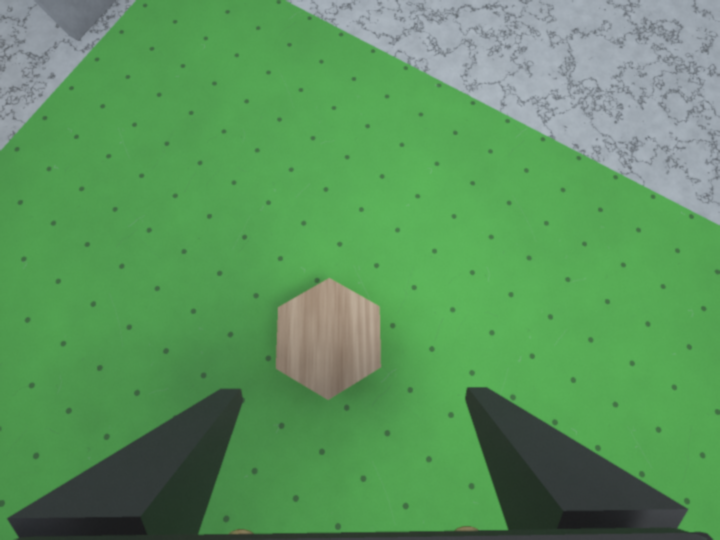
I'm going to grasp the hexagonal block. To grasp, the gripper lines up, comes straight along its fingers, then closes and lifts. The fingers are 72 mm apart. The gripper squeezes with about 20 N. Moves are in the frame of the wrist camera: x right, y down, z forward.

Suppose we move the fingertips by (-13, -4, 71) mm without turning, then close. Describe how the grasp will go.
It's held firmly, and lifts cleanly.

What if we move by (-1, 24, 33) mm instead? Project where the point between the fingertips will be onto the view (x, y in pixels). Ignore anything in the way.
(353, 416)

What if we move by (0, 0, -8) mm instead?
(354, 405)

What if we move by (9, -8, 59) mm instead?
(374, 329)

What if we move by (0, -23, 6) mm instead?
(355, 320)

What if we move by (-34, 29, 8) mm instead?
(256, 468)

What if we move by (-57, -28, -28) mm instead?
(101, 323)

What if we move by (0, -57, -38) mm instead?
(349, 181)

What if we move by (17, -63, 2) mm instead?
(405, 199)
